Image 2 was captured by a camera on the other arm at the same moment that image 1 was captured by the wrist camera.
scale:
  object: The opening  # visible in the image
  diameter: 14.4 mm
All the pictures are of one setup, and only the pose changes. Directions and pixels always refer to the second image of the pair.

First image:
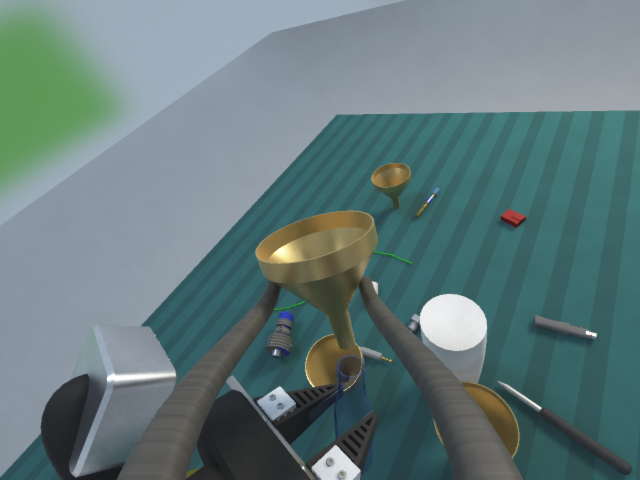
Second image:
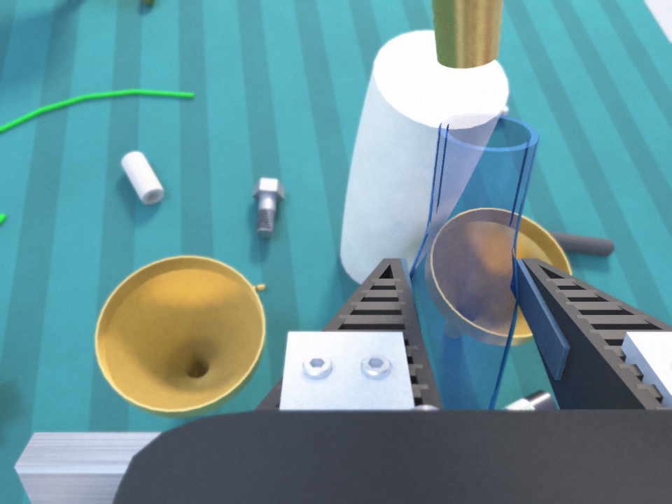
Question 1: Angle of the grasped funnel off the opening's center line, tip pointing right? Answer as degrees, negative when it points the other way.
+7
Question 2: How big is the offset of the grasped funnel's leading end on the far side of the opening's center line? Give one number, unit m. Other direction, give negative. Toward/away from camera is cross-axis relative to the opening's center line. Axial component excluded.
+0.001
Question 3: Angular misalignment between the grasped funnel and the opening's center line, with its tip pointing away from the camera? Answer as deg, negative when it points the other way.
+9
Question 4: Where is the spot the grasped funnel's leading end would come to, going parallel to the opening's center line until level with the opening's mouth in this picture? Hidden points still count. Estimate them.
[457, 125]
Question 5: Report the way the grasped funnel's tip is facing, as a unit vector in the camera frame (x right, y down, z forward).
[0.16, 0.74, 0.66]

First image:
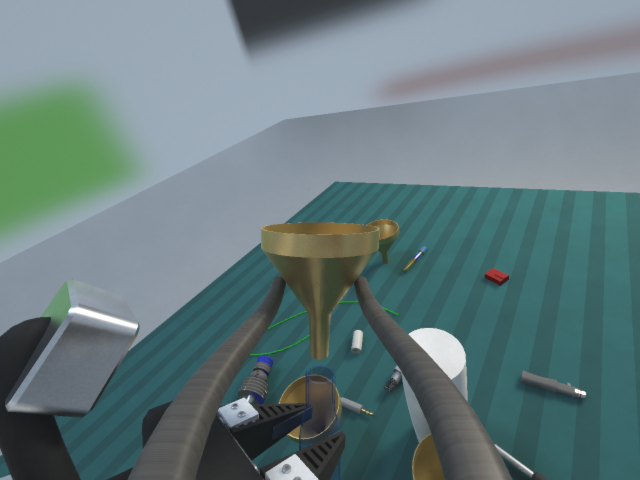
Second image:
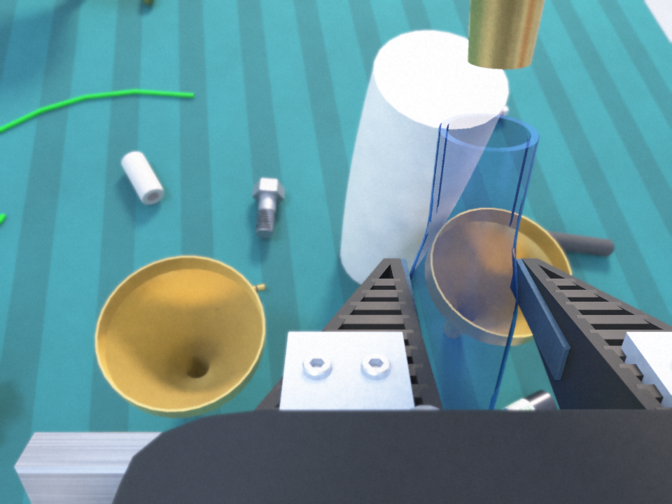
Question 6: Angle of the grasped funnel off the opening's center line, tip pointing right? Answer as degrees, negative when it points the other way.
+2
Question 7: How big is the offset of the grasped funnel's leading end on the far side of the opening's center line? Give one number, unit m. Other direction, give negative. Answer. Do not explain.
-0.001
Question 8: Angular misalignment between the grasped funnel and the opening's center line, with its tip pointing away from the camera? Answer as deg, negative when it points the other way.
-1
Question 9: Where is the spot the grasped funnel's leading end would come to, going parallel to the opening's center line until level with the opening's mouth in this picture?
[486, 132]
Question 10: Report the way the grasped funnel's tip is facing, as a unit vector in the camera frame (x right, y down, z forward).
[0.03, 0.84, 0.55]

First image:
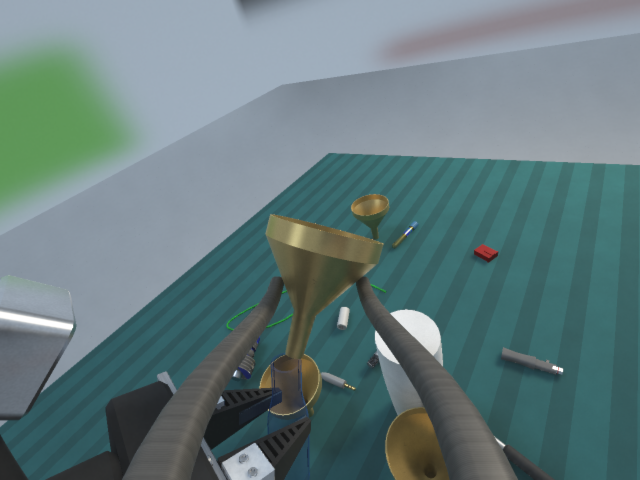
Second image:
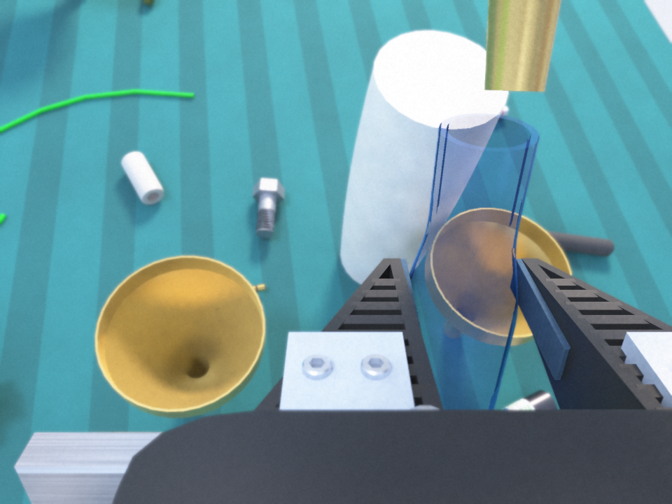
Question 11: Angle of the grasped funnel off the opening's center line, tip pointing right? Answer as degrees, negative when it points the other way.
+4
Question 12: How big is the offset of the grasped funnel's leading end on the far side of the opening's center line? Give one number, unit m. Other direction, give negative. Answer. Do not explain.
+0.004
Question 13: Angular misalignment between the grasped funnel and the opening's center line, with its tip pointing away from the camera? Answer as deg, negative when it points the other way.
-18
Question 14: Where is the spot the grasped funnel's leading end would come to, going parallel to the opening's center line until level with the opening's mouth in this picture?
[507, 124]
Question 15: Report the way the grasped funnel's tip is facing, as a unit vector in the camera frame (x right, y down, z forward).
[-0.02, 0.96, 0.29]

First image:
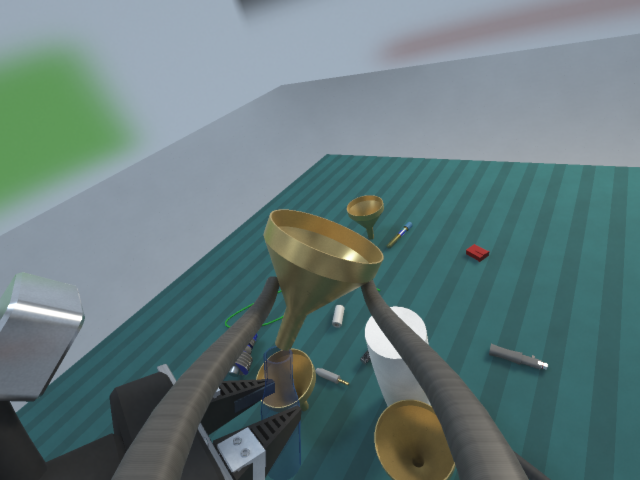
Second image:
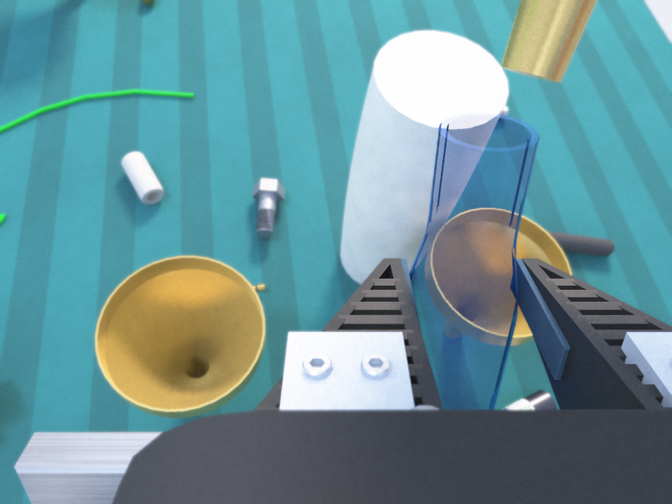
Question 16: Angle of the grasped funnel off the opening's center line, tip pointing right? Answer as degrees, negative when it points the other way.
-10
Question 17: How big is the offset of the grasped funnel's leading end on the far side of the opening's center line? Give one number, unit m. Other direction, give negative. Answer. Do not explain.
+0.002
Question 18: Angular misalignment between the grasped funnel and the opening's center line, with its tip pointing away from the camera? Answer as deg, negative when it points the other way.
-18
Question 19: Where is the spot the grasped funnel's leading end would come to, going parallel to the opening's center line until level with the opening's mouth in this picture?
[519, 129]
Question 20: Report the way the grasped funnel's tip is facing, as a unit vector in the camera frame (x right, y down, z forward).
[-0.25, 0.91, 0.34]

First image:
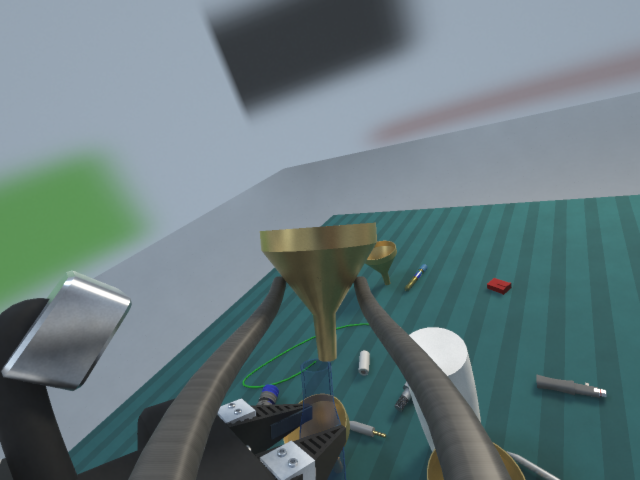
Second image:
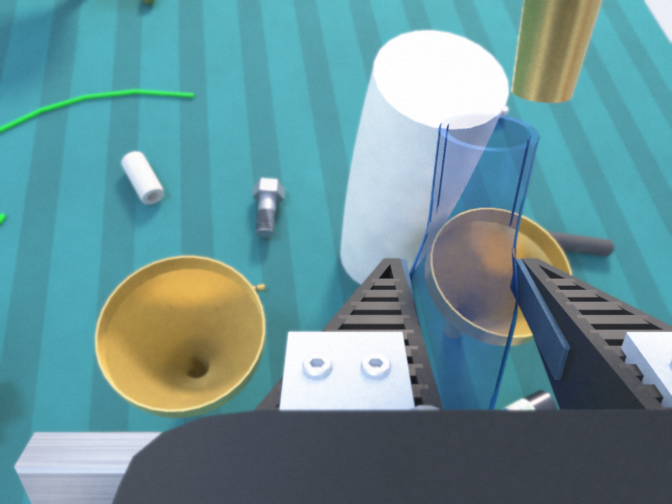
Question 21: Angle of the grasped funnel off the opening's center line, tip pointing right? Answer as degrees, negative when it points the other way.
0
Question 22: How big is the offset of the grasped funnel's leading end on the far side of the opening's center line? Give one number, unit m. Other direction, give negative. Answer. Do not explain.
+0.004
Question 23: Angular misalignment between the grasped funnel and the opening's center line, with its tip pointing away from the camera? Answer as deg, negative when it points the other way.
0
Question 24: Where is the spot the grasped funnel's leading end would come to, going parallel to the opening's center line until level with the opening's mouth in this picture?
[533, 127]
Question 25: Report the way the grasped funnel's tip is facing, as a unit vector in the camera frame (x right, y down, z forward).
[0.00, 0.82, 0.57]

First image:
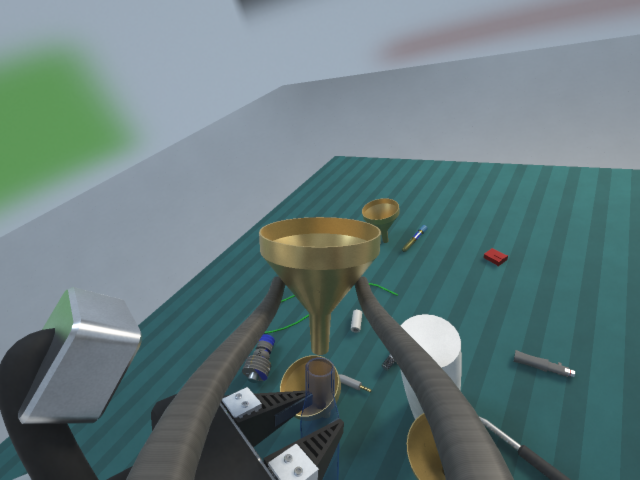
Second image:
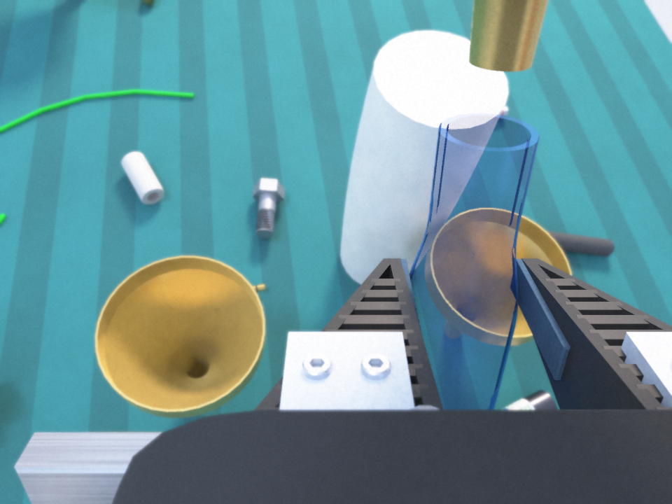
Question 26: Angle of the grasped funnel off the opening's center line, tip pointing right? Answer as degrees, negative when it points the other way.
0
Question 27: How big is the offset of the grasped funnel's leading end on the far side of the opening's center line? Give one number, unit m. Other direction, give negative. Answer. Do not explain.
0.000
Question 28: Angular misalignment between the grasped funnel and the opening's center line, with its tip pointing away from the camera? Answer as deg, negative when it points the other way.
0
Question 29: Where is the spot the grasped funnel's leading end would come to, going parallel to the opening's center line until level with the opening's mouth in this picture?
[488, 130]
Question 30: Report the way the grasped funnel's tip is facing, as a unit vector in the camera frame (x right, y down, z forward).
[0.00, 0.82, 0.57]
